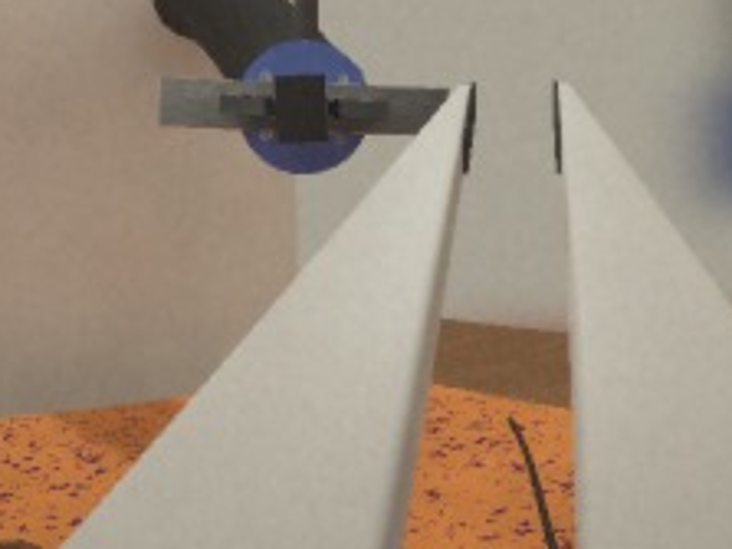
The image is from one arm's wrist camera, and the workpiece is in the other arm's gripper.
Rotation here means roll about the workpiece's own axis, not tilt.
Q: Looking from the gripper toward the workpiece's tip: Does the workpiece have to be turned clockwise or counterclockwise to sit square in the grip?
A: Counterclockwise

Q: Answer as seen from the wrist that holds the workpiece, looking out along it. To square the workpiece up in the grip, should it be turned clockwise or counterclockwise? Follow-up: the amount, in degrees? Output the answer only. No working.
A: Counterclockwise, 5 deg

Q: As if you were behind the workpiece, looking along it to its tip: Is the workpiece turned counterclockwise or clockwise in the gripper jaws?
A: Clockwise

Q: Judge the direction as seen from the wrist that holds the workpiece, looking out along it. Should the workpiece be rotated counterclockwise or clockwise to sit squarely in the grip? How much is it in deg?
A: Counterclockwise, 5 deg

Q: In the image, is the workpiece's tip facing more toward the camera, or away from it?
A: Toward
